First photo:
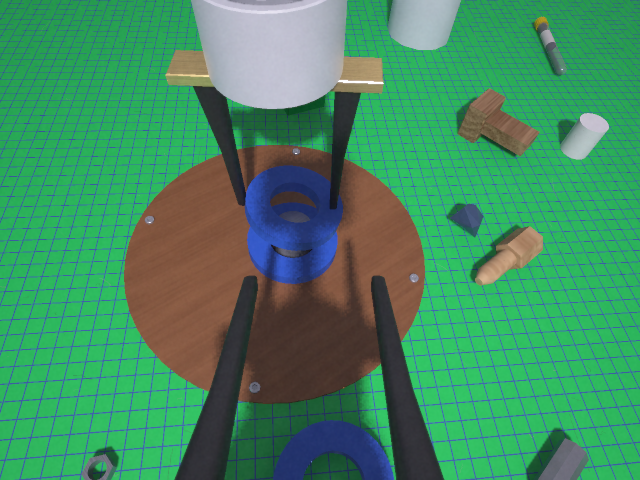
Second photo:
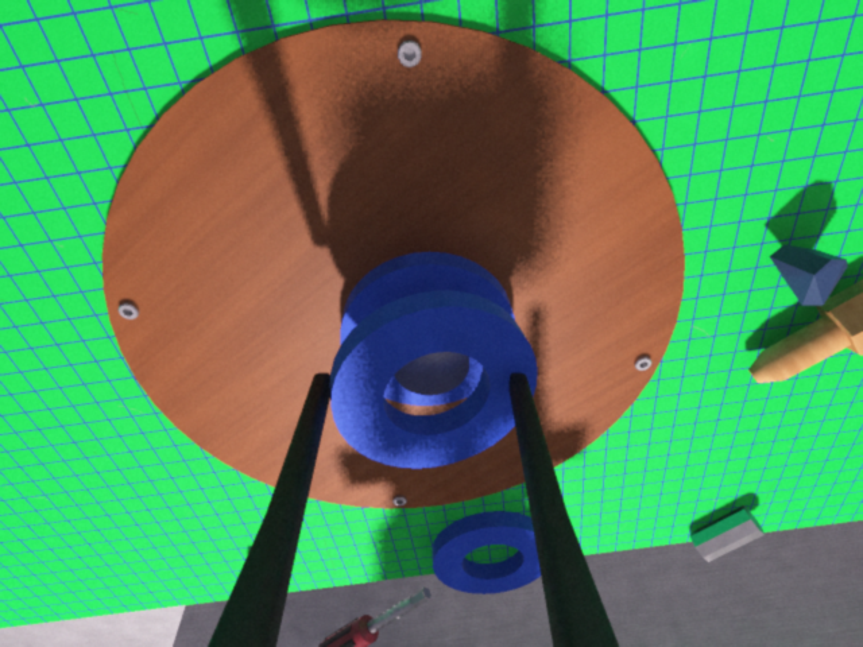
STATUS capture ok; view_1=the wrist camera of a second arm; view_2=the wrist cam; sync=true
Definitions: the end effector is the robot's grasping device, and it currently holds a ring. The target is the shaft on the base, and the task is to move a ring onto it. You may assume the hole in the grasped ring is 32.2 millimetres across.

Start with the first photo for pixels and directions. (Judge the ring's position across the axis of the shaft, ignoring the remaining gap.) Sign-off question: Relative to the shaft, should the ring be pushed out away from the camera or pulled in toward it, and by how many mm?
In toward the camera, 5 mm
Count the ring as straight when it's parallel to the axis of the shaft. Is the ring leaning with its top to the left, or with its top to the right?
Top to the right
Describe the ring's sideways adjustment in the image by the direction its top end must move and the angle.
Left, 8.2°
